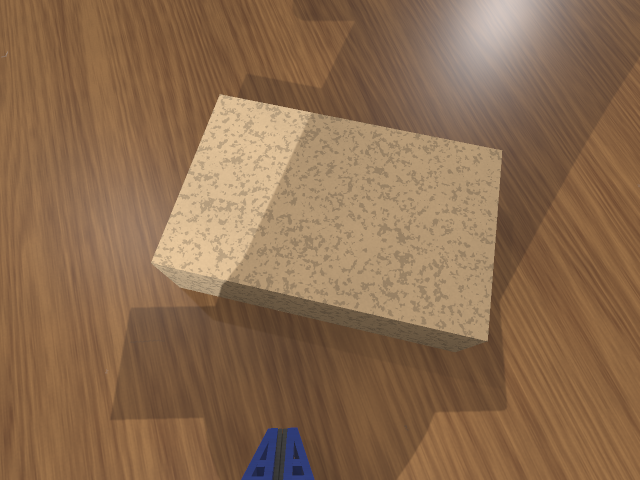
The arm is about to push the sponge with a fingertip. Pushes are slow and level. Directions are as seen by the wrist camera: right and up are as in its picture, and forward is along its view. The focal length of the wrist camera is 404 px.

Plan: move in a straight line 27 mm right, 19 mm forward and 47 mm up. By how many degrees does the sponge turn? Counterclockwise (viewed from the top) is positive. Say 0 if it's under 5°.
13
